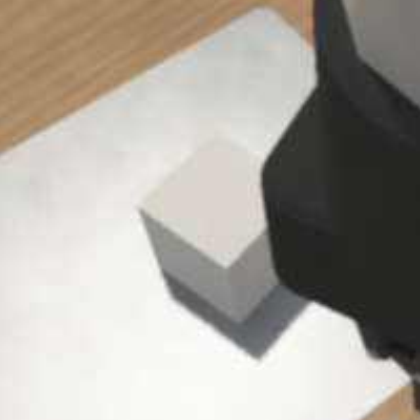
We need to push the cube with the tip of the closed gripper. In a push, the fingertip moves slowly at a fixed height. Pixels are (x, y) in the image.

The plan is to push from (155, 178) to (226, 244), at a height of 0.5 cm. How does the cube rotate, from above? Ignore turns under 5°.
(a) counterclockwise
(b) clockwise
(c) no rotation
c
